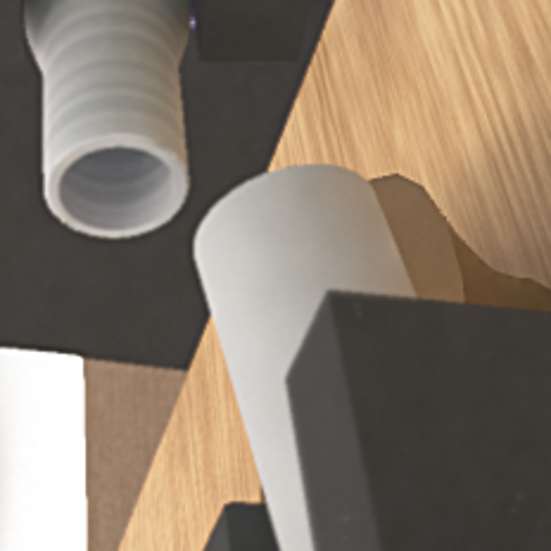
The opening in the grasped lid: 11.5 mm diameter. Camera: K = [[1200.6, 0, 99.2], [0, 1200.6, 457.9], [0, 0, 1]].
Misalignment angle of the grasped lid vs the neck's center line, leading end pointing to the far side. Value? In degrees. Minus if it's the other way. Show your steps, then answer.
If it were straight, the grasped lid would be seen about 49° from end-on
It's seen about 53° from end-on
Its back end leans 53 - 49 = 4° to the far side, so its leading end points to the near side
So: -4
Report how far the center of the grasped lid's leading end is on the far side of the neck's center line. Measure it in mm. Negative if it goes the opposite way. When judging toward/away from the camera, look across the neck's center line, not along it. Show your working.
Leading end at (284, 228), neck at (116, 190)
Gap along the axis ≈ 1.9 mm
Pushed straight on, it lands at (281, 209)
Its miss has a component of 38.9 px to the far side
Scale that way ≈ 9.2 px/mm
Offset = 38.9 / 9.2 = 4.2 mm
So: +4.2
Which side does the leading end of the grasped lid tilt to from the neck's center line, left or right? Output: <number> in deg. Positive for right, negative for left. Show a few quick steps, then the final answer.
Leading end at (284, 228)
10 mm back along its center line: (320, 333)
If it were straight, that would be at (299, 333)
The difference has a component of 21.6 px right
At about 14.12 px/mm, that's 21.6 / 14.12 = 1.5 mm
Its back end leans asin(1.5 / 10) = 9° that way, so its leading end points left
So: -9
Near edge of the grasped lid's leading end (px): (284, 164)
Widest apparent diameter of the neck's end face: 144 px
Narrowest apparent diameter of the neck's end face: 102 px
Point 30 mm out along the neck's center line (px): (135, 547)
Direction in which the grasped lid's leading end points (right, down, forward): [-0.19, -0.85, 0.49]
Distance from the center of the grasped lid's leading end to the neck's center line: 12.9 mm
